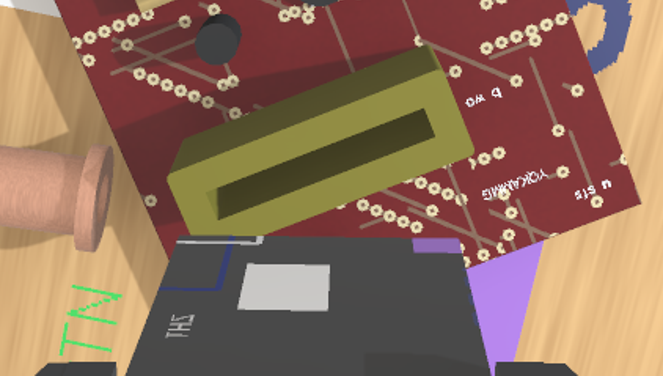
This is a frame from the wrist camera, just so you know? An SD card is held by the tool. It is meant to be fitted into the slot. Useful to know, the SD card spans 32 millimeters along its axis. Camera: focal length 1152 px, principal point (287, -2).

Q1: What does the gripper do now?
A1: Roll the SD card 22° counterclockwise, as seen from its tail end. Then push it straight in.
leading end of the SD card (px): (318, 247)
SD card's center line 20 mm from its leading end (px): (310, 360)
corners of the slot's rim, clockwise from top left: (205, 192), (424, 107), (435, 136), (217, 220)
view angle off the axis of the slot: 17°
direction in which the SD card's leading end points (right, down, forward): [0.05, -0.18, 0.98]
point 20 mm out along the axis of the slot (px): (319, 230)
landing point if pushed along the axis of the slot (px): (318, 162)
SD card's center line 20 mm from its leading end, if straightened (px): (317, 354)
